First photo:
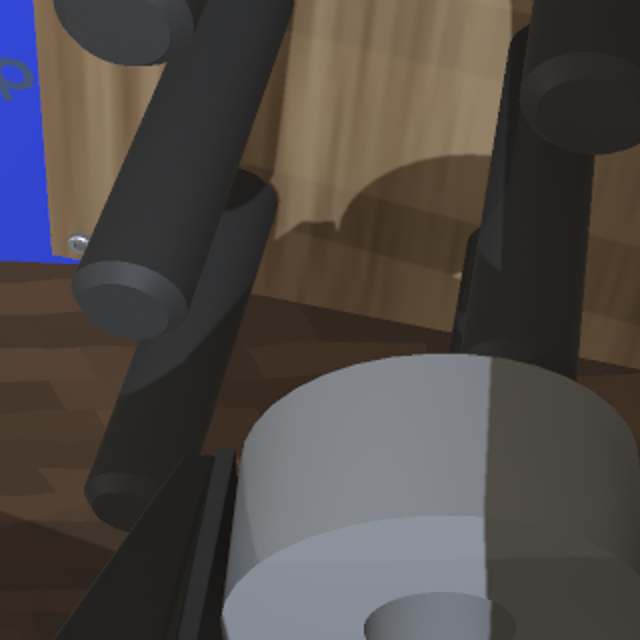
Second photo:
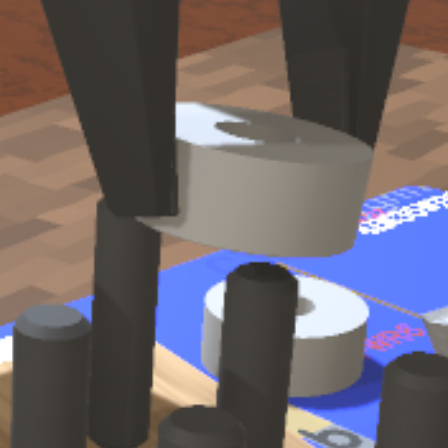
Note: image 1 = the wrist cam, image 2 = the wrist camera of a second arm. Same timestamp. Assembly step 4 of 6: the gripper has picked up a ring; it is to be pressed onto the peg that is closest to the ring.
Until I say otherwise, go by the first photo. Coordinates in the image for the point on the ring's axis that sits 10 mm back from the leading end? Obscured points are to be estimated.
(440, 567)

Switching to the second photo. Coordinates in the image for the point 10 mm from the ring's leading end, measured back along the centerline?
(249, 165)

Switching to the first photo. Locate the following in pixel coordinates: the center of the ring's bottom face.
(440, 468)

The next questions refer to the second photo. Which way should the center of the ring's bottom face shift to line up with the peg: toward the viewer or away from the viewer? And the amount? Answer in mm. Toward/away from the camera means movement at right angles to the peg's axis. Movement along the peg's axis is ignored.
4.3 mm away

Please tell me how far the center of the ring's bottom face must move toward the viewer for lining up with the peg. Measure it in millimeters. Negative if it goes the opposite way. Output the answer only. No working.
-4.3

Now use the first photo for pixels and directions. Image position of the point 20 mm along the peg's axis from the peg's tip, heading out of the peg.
(493, 573)

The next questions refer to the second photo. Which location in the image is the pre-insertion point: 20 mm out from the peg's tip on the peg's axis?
(272, 163)

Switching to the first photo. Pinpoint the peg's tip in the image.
(515, 388)

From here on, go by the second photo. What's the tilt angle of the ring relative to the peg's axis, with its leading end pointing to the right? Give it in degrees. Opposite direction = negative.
-5.9

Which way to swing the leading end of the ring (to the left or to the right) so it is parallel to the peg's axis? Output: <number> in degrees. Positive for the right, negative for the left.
5.9

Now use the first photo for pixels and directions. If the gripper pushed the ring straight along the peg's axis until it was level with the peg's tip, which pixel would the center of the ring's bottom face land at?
(455, 378)

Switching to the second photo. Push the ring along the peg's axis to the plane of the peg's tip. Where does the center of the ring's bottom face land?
(233, 278)

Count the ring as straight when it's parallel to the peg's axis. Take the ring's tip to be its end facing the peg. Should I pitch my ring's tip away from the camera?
Yes.

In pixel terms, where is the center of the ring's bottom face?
(238, 222)

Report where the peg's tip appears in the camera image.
(263, 272)
